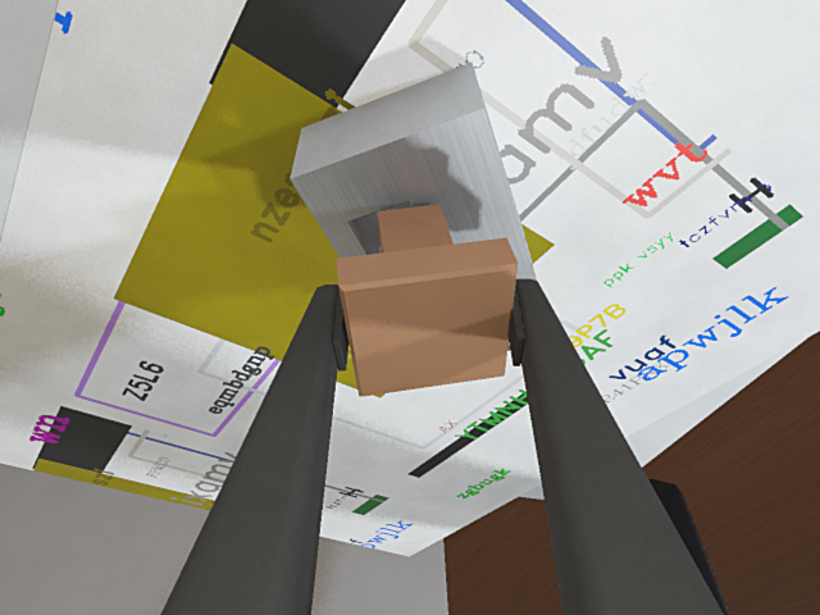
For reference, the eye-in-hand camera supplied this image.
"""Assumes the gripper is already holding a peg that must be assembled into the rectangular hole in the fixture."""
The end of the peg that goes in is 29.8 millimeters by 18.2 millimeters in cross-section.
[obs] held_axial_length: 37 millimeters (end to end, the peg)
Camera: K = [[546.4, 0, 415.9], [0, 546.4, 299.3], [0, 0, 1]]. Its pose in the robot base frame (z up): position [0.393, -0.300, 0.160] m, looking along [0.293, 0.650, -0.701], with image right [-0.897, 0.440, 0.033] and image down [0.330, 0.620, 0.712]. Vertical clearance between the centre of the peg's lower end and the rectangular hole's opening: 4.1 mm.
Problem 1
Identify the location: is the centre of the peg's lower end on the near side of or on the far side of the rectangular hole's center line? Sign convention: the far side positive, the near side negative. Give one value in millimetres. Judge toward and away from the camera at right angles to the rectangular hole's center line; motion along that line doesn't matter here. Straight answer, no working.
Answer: -3.6
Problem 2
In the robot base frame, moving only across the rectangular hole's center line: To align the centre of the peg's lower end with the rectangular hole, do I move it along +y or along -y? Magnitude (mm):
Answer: +y, 1.7 mm
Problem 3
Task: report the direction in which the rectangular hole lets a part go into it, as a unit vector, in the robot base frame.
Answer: [0.00, 0.00, -1.00]
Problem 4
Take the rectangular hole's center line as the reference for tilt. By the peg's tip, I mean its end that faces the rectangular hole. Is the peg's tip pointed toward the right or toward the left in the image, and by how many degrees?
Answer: Toward the left, 7°
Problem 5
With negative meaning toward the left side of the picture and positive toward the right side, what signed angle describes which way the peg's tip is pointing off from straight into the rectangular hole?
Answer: -7°
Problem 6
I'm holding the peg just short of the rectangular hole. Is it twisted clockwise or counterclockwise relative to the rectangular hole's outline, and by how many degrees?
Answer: Clockwise, 19 degrees.
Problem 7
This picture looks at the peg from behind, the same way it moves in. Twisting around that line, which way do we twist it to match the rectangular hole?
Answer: Counterclockwise.
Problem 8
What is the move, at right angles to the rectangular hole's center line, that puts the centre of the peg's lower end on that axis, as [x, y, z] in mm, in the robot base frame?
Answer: [4.8, 1.7, 0.0]
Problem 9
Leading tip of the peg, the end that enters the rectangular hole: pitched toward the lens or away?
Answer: Away
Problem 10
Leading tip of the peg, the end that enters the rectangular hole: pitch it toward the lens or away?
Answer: Toward the lens
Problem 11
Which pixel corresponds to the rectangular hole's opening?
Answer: (399, 249)
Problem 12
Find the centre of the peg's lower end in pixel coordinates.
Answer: (411, 249)
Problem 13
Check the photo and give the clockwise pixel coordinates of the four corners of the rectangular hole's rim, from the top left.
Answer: (351, 222), (409, 203), (442, 274), (390, 289)
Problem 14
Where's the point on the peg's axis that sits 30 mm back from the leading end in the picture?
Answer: (427, 318)
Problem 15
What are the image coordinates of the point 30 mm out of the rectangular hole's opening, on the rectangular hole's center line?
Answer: (400, 320)
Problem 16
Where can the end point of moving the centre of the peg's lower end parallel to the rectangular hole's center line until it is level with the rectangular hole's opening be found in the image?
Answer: (410, 240)
